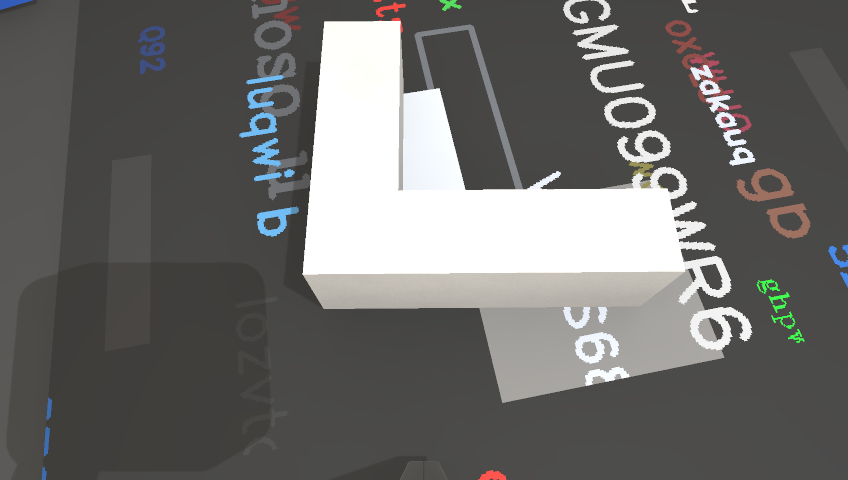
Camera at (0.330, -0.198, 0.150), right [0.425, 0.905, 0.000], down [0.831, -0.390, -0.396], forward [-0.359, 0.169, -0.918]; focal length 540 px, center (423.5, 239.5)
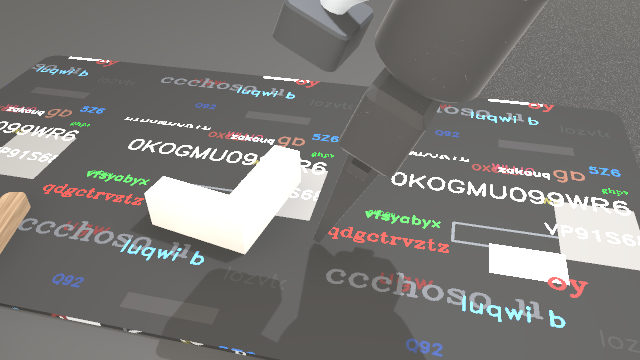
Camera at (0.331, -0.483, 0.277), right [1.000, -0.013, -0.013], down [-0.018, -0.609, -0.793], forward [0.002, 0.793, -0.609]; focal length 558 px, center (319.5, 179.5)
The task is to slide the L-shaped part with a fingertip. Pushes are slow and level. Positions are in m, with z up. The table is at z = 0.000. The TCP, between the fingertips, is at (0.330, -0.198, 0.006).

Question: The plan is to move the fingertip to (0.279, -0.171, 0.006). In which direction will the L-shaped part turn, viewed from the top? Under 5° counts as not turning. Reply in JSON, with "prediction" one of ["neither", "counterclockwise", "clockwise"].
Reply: {"prediction": "neither"}

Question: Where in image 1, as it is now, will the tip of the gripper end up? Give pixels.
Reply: (431, 254)

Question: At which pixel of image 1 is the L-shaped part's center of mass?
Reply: (435, 202)
